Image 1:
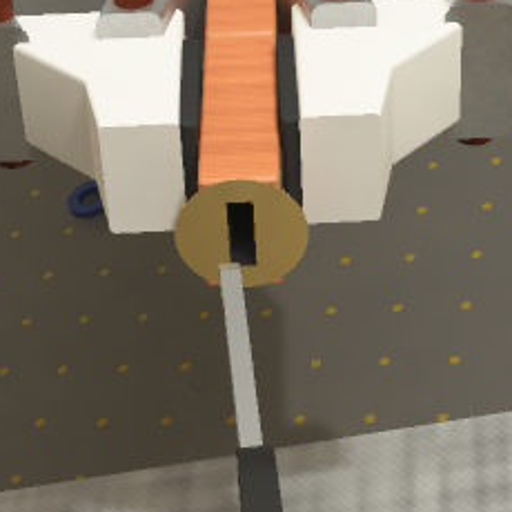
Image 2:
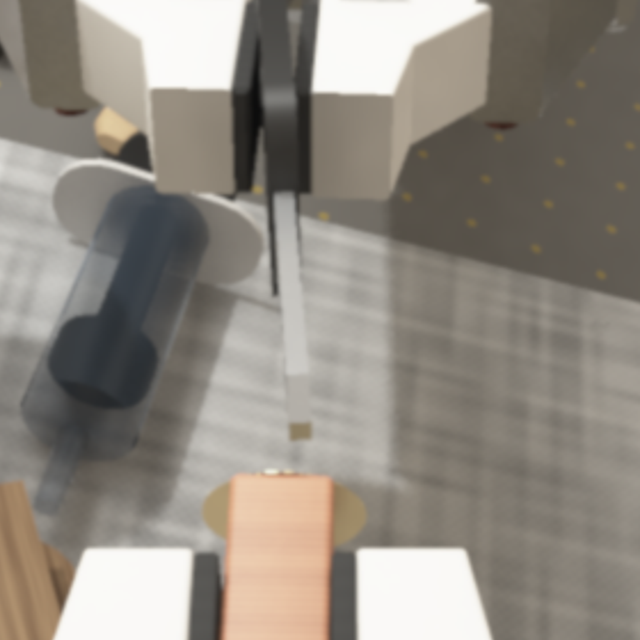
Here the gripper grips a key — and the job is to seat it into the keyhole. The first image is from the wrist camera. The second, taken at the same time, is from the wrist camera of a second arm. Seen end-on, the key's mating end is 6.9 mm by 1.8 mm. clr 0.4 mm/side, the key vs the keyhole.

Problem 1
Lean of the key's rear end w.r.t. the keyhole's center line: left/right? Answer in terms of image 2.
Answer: left
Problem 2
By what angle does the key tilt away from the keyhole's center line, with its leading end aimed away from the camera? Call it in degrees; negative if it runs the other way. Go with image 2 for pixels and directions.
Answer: -11
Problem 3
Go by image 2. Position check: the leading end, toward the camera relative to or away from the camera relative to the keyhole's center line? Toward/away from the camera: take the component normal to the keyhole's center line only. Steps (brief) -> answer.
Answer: Image 2: leading end at (300, 431), keyhole at (284, 514)
Image 1: leading end at (229, 270), keyhole at (241, 234)
Let g be the gap along the axis, d the offset away from image 2's camera, and s the offset to the right in image 2
s ≈ 1.0 mm
In image 2 it looks 6.6 mm out along the axis: 0.88 g - 0.48 d = 6.6
In image 1 it looks 3.4 mm out along the axis: 0.6 g + 0.8 d + 0.08 s = 3.4
Solving: g = 6.9 mm, d = -1.0 mm
Final answer: toward
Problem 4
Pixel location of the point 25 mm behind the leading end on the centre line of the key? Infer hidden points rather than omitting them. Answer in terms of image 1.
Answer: (256, 499)
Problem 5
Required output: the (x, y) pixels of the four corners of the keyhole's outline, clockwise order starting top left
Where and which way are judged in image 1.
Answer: (226, 202), (253, 201), (256, 265), (230, 266)
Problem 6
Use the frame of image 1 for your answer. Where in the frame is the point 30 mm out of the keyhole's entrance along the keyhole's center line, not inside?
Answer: (239, 454)
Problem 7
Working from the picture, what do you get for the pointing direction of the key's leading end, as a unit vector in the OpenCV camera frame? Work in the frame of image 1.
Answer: [-0.12, -0.70, 0.70]
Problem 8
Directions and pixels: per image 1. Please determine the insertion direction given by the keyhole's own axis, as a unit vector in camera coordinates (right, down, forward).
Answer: [-0.03, -0.56, 0.83]
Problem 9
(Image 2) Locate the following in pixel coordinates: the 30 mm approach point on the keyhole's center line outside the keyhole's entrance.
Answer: (297, 214)
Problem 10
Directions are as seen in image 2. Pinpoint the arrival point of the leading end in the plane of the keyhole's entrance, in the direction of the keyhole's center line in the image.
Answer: (297, 508)
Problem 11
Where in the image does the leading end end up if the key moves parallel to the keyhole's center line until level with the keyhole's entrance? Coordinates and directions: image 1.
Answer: (230, 226)
